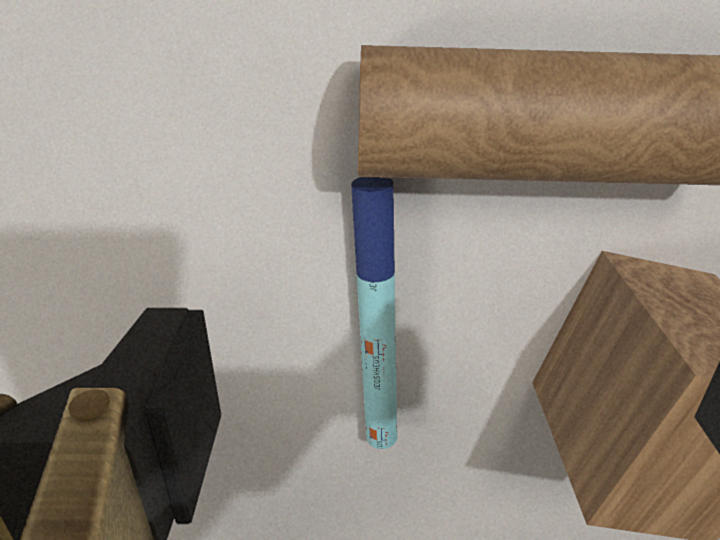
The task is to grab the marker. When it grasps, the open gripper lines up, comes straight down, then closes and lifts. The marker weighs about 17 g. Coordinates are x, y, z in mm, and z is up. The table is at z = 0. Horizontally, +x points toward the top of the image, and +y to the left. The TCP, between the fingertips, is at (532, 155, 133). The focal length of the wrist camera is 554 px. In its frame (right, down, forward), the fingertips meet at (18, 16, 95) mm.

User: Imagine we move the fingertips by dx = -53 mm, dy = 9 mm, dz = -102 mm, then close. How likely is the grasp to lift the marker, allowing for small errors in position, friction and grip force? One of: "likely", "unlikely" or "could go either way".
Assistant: unlikely

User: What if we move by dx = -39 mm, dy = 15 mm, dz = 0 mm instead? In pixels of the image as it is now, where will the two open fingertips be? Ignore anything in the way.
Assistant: (168, 508) and (580, 508)

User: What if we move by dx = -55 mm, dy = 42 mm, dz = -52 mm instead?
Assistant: (139, 386) and (422, 387)

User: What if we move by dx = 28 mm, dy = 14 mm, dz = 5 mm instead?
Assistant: (76, 232) and (704, 236)
